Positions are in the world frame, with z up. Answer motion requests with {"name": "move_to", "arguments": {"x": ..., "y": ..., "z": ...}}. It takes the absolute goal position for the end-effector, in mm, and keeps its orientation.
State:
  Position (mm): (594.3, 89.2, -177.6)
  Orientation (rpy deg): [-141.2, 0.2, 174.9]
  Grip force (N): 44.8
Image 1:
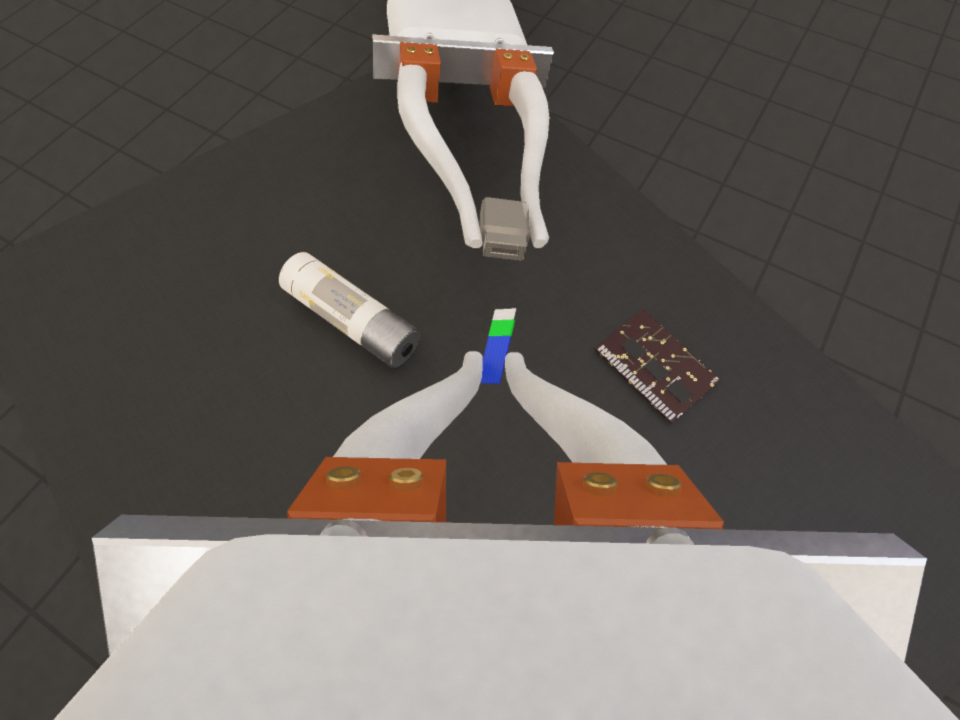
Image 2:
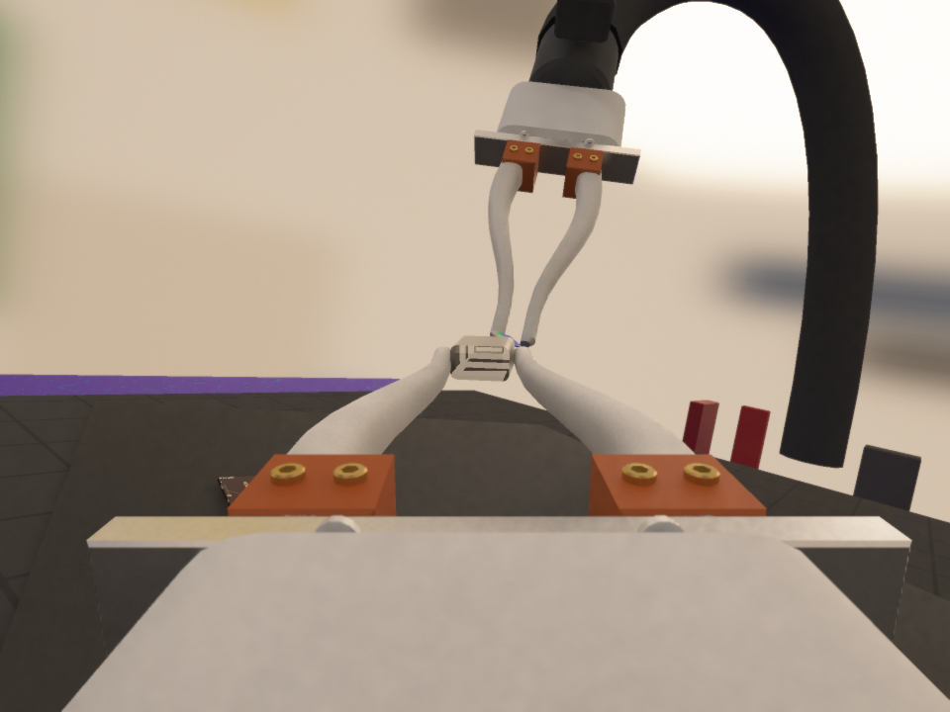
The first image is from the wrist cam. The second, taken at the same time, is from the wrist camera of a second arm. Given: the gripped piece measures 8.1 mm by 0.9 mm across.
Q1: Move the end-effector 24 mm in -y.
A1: {"name": "move_to", "arguments": {"x": 594.3, "y": 65.2, "z": -177.6}}
